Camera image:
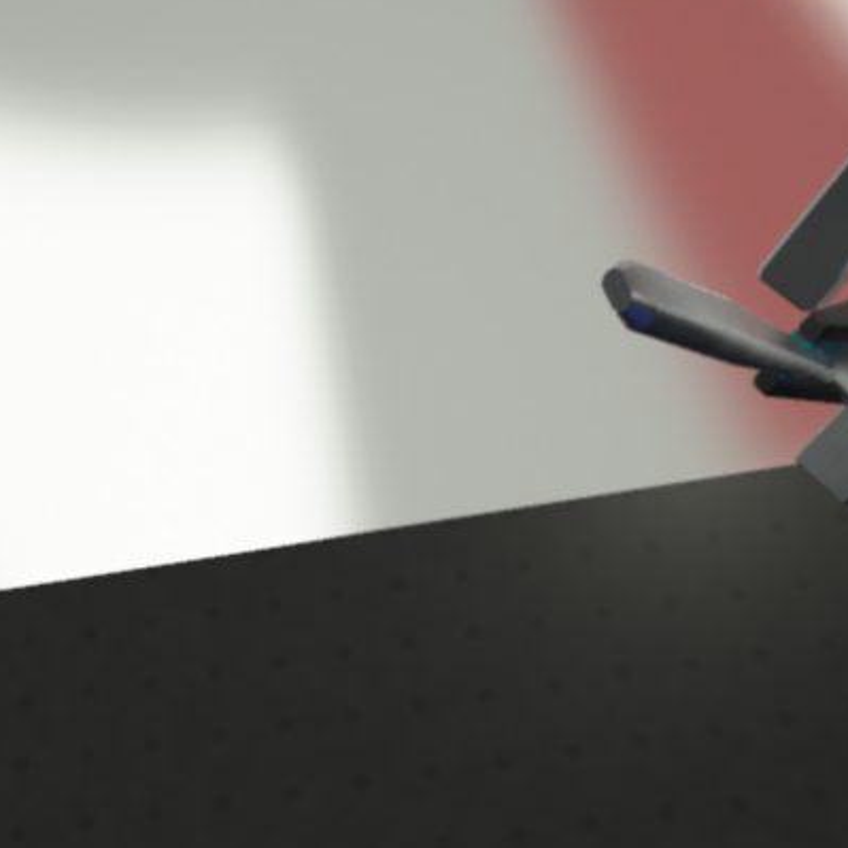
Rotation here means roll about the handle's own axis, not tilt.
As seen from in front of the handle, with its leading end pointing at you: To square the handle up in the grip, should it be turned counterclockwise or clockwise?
counterclockwise
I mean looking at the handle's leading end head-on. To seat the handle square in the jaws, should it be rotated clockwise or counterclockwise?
counterclockwise
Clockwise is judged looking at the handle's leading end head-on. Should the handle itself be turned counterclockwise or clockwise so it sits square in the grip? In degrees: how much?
12° counterclockwise
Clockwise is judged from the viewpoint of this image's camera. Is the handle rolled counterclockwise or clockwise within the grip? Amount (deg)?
12° clockwise
